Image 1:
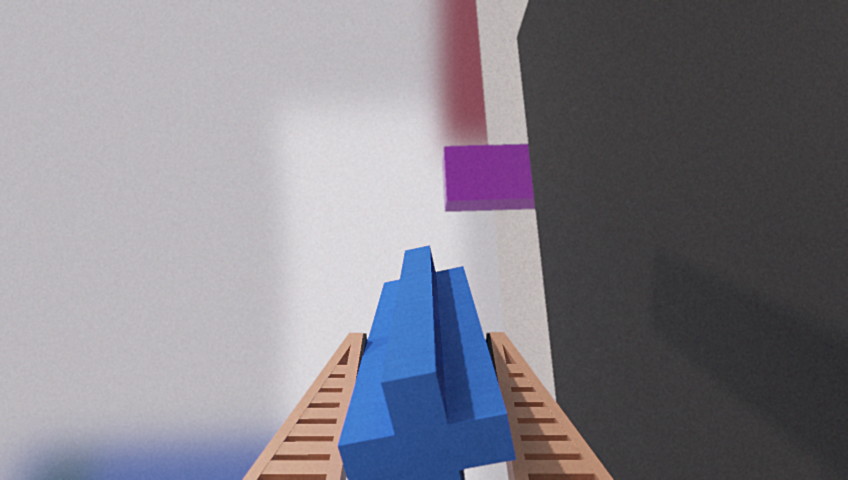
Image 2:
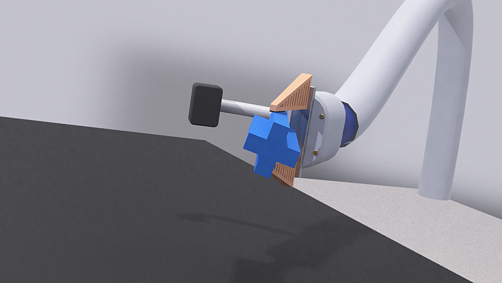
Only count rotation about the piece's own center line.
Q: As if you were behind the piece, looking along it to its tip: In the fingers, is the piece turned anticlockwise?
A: yes

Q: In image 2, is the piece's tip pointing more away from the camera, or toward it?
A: toward

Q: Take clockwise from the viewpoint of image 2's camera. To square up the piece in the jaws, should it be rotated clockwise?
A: no

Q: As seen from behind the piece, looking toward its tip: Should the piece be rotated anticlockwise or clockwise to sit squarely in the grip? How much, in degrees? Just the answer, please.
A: clockwise, 12.1 degrees

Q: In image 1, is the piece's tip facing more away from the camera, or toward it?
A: away
